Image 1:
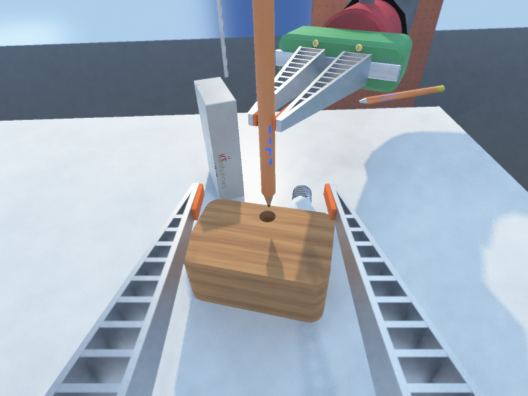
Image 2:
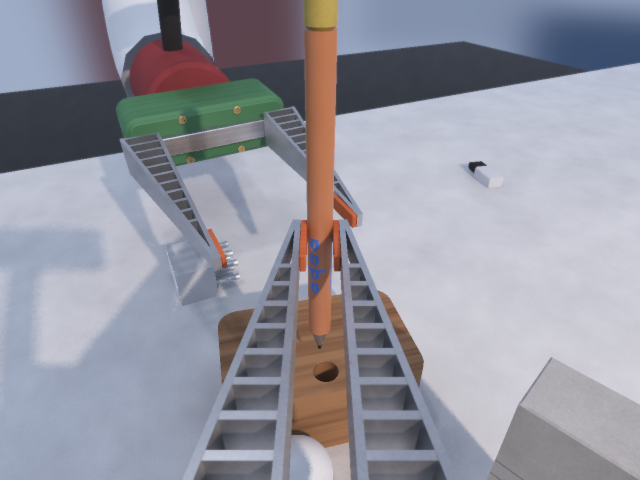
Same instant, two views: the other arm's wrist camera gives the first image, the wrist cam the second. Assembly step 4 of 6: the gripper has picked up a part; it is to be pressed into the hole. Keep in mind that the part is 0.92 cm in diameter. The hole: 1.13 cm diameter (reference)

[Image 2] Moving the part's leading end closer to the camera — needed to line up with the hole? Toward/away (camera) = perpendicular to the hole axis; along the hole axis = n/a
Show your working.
Image 2: bottom at (319, 348), hole at (325, 371)
Image 1: bottom at (268, 207), hole at (267, 216)
Let g be the gap along the axis, d the offset away from image 2's camera, and s the offset to the right in image 2
s ≈ -2.8 mm
In image 2 it looks 9.4 mm out along the axis: 0.63 g + 0.78 d + 0.01 s = 9.4
In image 1 it looks 5.8 mm out along the axis: 0.73 g - 0.6 d + 0.33 s = 5.8
Solving: g = 11.5 mm, d = 2.8 mm
Final answer: Yes
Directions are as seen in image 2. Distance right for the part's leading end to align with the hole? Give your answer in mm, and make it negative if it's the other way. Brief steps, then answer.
Bottom at (319, 348), hole at (325, 371)
Gap along the axis ≈ 11.6 mm
Pushed straight in, it lands at (319, 366)
Its miss has a component of 6.3 px left
Scale that way ≈ 2.23 px/mm
Offset = 6.3 / 2.23 = 2.8 mm
Final answer: 2.8
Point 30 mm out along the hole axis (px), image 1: (266, 181)
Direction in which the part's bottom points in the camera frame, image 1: [0.03, 0.77, 0.64]
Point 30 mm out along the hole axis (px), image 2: (326, 322)
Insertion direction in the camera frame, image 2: [0.00, 0.83, 0.56]
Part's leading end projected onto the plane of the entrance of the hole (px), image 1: (269, 220)
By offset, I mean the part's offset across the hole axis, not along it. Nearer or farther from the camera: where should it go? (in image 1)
farther
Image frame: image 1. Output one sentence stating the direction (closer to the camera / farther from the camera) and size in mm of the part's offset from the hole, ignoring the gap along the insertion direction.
The part is 3.8 mm closer to the camera.
